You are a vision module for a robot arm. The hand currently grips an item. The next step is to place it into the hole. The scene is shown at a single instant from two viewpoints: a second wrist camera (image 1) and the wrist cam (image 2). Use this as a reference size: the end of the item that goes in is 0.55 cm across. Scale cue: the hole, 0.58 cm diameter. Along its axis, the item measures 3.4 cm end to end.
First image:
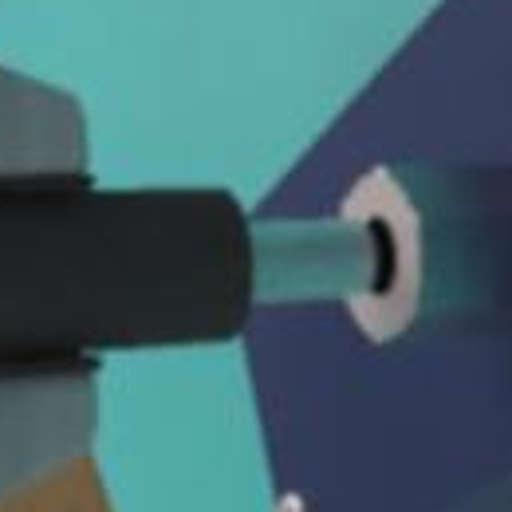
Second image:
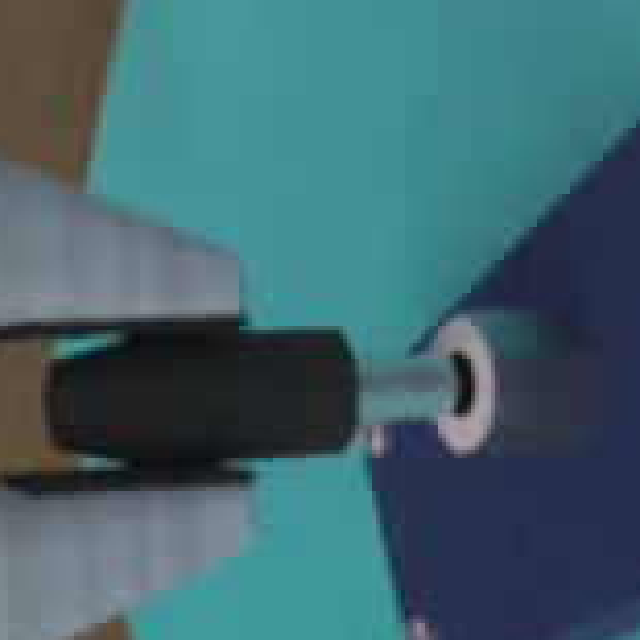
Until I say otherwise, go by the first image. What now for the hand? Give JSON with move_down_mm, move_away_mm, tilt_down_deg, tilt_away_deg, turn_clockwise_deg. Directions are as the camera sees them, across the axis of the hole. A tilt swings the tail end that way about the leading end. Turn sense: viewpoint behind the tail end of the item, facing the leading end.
{"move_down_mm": 0.0, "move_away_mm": -0.1, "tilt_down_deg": 0, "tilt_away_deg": 0, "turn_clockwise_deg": 0}

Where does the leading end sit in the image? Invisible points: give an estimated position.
(365, 257)

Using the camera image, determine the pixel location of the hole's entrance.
(378, 256)

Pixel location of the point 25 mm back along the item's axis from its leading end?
(17, 274)

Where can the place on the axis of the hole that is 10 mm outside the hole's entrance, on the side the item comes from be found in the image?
(249, 262)

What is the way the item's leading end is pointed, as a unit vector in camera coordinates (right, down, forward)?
[0.89, -0.03, 0.46]

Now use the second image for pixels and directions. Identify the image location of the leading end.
(449, 384)

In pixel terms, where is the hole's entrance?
(459, 384)

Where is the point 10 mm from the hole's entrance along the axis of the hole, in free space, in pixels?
(355, 390)

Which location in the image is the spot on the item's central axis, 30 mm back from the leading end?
(109, 403)

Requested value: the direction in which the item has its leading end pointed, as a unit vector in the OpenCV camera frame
[0.88, -0.04, 0.48]

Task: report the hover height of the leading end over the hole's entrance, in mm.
1.0 mm

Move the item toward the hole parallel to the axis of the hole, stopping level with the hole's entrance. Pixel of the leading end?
(460, 384)

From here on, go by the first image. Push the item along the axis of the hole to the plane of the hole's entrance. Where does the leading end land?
(378, 256)
